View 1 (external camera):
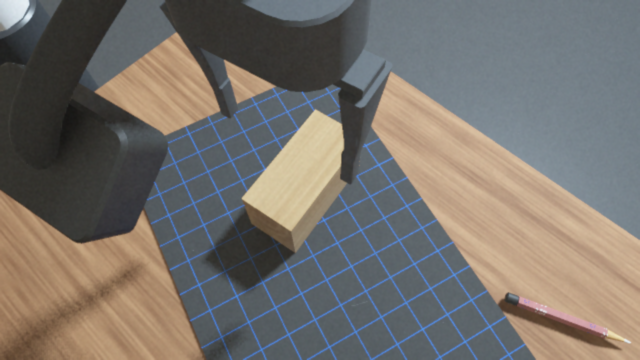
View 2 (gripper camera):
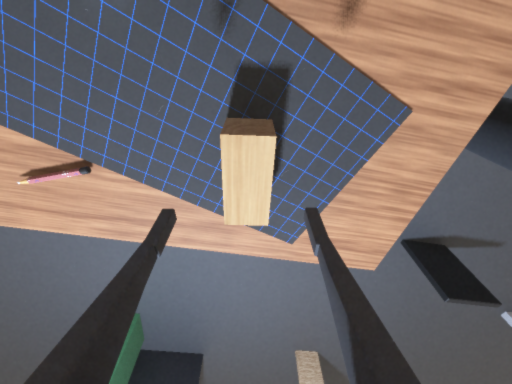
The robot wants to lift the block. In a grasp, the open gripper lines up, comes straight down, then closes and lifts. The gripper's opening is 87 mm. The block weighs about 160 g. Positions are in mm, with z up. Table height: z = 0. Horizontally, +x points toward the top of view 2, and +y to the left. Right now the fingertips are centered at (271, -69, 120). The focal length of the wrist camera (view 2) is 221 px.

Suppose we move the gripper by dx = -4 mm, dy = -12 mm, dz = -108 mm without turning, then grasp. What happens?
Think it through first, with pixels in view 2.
Open fingertips: (216, 154) and (295, 154)
Their height above the table: 12 mm
Way in: clear.
The fingers overlap it by 42 mm from their tips.
Width at the pads: 48 mm
Once gripped, the pads press on it about 5° from head-on.
Weight: about 160 g
Center of mass: (247, 173), 15 mm horizontally from the middle of where it's gripped
The pads can hold that.
Answer: It's held firmly, and lifts cleanly.
